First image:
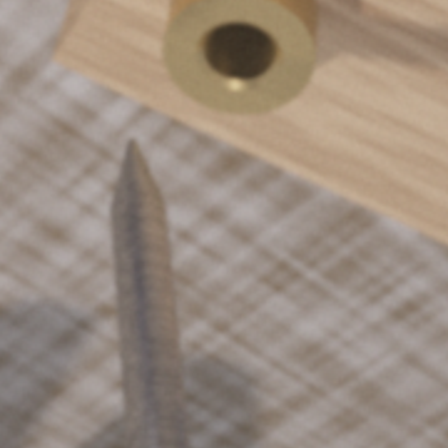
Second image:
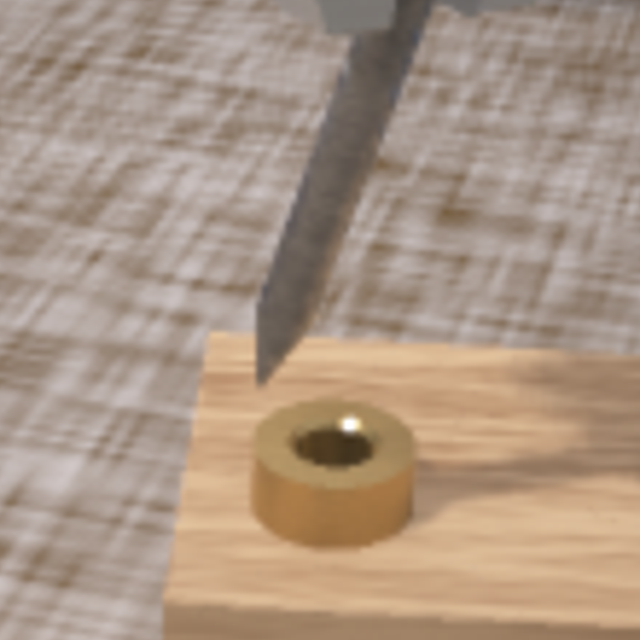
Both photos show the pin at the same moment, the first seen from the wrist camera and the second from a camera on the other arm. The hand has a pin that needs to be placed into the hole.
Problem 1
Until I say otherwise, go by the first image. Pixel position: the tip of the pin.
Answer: [132, 140]
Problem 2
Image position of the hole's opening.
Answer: [239, 56]
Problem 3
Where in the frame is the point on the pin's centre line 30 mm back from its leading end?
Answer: [155, 407]
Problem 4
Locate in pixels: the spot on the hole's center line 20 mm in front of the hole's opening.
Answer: [222, 184]
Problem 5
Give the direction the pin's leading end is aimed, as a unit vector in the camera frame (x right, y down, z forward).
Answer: [-0.15, -0.80, 0.58]
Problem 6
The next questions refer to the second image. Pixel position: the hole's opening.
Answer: [334, 442]
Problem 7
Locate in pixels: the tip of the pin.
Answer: [259, 384]
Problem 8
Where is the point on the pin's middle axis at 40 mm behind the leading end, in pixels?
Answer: [391, 24]
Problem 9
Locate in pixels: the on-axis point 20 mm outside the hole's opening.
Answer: [342, 262]
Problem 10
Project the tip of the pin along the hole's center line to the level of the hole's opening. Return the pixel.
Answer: [256, 480]
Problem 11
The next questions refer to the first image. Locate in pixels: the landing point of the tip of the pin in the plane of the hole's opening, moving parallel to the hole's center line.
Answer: [145, 74]
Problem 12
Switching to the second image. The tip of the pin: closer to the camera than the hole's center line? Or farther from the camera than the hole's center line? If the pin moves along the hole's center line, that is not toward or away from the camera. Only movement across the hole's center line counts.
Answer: Closer
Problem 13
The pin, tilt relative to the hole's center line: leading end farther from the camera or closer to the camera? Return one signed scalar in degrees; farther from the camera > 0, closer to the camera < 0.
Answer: 6
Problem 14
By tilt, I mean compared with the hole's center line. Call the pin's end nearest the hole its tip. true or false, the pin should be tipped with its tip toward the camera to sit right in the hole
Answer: true
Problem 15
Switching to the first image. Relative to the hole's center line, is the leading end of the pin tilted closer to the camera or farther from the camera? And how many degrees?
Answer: Closer, 11 degrees
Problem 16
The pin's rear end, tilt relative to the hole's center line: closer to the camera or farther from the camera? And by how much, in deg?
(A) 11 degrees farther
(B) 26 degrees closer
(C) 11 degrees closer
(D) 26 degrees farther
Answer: A
